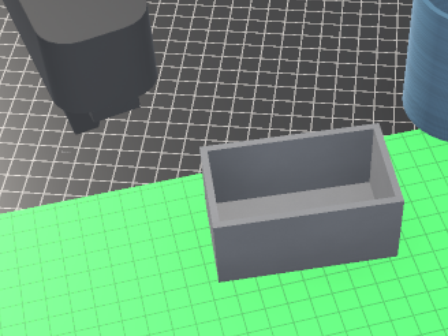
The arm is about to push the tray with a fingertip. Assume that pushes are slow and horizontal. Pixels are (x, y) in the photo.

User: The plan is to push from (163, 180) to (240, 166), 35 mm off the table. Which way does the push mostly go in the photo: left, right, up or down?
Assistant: right

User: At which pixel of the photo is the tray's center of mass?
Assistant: (299, 207)

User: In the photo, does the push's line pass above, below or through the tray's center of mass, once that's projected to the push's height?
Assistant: Above it

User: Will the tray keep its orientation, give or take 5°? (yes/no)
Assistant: no
